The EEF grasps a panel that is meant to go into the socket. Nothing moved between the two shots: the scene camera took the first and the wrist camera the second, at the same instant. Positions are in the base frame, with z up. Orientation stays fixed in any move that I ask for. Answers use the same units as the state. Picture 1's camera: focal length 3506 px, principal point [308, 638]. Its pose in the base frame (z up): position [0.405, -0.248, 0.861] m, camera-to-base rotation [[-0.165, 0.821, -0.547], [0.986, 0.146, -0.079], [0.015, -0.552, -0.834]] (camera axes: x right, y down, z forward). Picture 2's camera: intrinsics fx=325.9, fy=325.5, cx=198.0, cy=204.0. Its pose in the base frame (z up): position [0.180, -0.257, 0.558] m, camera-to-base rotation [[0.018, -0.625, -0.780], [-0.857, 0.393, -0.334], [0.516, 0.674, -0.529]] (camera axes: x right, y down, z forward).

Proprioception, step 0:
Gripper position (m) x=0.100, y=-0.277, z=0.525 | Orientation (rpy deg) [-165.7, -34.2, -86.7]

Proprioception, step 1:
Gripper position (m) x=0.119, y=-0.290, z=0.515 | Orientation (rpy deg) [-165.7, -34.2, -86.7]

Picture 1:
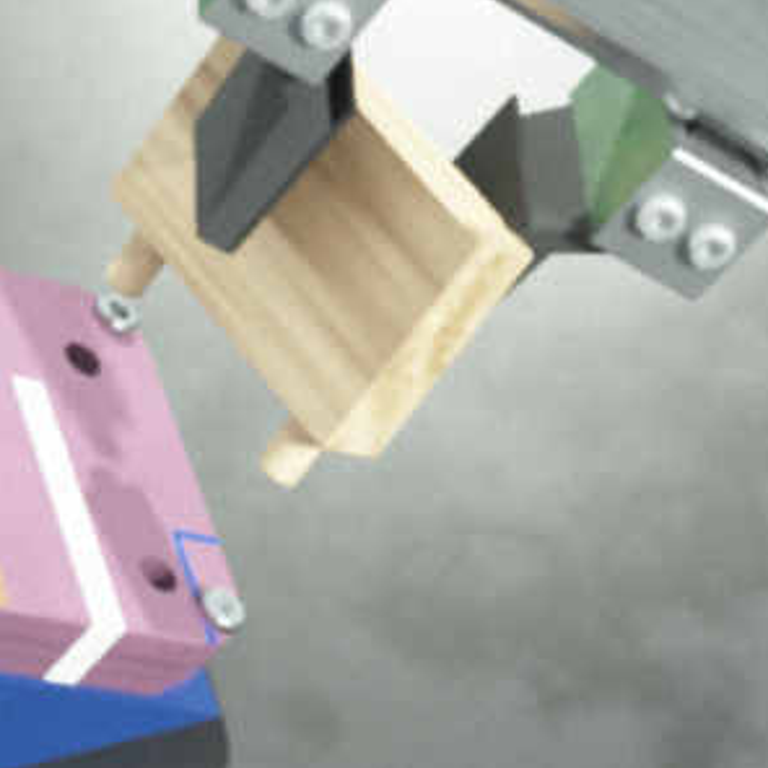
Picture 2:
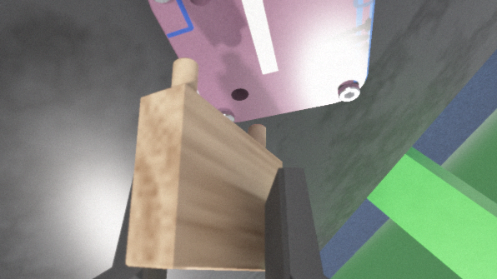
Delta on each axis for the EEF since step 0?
x=0.019, y=-0.013, z=-0.010

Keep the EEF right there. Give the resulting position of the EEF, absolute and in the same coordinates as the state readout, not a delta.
x=0.119, y=-0.290, z=0.515

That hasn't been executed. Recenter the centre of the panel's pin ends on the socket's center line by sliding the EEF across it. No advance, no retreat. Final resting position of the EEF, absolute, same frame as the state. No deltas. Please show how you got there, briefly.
Now at x=0.119, y=-0.290, z=0.515
Move by x=-0.003, y=0.001, z=-0.001
x: 0.119 - 0.003 = 0.116
y: -0.290 + 0.001 = -0.289
z: 0.515 - 0.001 = 0.514
Answer: x=0.116, y=-0.289, z=0.514
